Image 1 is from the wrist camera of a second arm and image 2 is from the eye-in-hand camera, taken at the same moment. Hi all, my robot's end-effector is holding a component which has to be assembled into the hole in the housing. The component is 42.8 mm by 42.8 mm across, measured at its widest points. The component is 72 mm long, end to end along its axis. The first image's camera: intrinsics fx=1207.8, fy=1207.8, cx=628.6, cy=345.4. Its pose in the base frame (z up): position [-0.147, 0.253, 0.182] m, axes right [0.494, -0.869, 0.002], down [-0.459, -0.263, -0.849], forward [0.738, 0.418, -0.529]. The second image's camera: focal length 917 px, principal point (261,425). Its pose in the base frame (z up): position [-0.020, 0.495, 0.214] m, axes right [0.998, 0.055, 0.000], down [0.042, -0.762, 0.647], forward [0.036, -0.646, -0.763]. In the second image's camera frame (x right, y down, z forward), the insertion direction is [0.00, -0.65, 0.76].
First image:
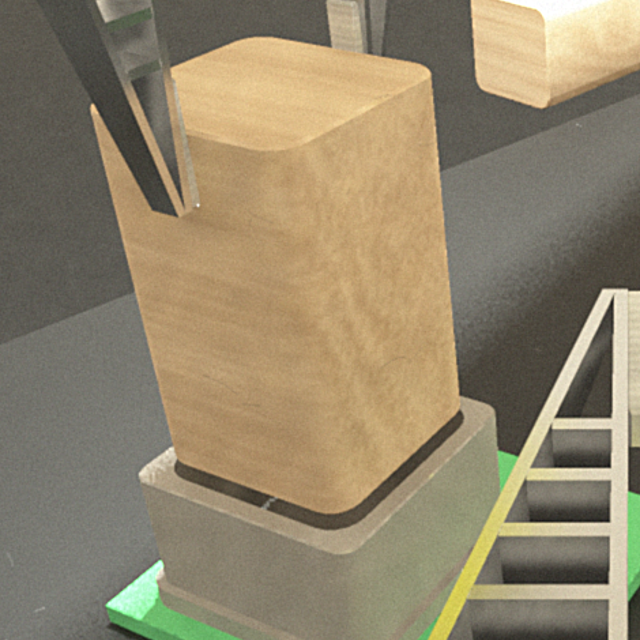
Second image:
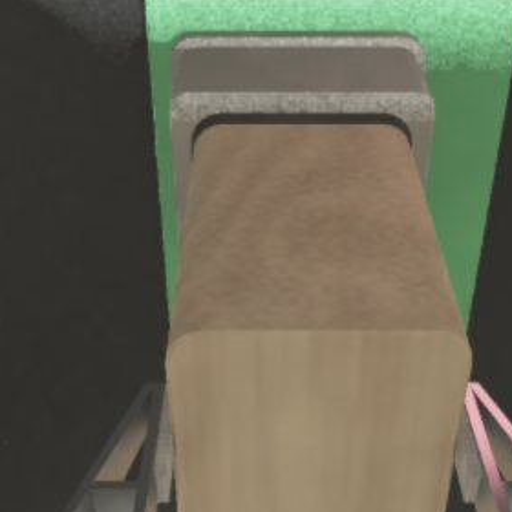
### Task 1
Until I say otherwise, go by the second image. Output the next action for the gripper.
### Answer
It's lined up and straight, so guide it straight in.

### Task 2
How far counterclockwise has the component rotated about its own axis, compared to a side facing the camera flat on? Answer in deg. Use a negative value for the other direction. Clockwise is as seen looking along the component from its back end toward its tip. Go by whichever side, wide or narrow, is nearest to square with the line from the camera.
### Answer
-5

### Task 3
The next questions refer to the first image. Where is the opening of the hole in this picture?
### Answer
(323,440)

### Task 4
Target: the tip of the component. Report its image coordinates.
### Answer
(322,429)

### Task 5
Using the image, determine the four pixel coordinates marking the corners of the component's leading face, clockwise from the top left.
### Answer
(168,457), (307,355), (466,403), (340,520)

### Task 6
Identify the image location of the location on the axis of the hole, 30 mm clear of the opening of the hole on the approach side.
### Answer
(302,311)

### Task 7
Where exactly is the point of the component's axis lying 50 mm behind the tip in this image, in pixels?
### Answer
(285,202)

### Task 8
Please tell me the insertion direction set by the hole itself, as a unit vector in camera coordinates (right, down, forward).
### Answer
[0.00, 0.85, 0.53]

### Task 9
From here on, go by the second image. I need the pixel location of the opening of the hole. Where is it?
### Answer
(299,215)

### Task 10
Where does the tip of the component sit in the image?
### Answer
(299,222)

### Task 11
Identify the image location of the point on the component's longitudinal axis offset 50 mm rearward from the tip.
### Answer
(308,364)

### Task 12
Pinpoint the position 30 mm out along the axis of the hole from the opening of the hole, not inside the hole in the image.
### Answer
(304,291)

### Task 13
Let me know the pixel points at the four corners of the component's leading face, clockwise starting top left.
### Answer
(196,126), (408,126), (389,306), (204,306)

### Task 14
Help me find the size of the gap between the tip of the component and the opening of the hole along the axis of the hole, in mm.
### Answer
2.7 mm

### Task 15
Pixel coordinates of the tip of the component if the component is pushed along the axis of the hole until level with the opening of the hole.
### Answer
(299,216)

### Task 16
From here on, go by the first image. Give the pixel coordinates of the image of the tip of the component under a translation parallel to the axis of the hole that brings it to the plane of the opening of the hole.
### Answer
(324,440)
